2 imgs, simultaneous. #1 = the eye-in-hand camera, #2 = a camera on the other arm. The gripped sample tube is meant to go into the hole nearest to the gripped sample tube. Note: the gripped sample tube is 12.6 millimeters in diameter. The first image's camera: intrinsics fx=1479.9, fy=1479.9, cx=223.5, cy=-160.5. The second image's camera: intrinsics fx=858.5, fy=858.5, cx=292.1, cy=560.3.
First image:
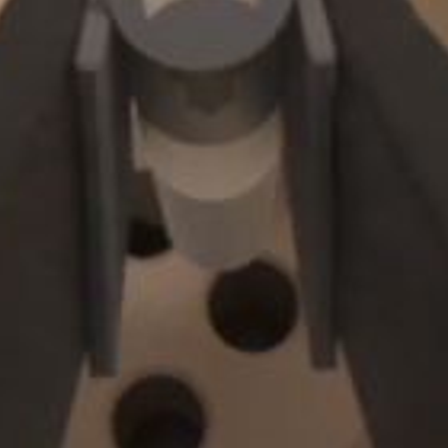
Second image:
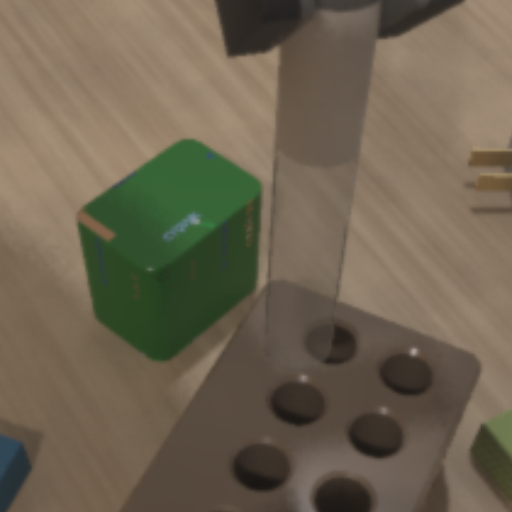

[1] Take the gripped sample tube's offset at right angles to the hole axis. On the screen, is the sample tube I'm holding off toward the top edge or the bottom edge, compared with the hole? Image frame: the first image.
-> top
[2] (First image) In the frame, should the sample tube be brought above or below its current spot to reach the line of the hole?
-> Below
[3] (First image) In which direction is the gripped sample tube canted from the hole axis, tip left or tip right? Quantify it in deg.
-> right, 1°
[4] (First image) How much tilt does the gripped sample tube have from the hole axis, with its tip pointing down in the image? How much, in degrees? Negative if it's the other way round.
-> -4
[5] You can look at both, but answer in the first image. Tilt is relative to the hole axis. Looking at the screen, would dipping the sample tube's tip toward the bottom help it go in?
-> Yes
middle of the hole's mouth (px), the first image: (252, 303)
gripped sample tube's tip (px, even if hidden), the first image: (219, 217)
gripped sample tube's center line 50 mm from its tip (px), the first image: (210, 109)
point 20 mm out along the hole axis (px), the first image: (255, 271)
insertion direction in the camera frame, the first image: [0.00, 0.48, 0.87]
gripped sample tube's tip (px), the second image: (296, 348)
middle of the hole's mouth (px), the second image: (261, 464)
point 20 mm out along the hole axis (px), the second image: (265, 411)
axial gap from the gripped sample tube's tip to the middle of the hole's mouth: 40.5 mm
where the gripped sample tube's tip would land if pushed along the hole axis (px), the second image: (283, 466)
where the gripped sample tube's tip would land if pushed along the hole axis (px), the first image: (219, 292)
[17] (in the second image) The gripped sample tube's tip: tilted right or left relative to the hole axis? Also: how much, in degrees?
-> right, 1°
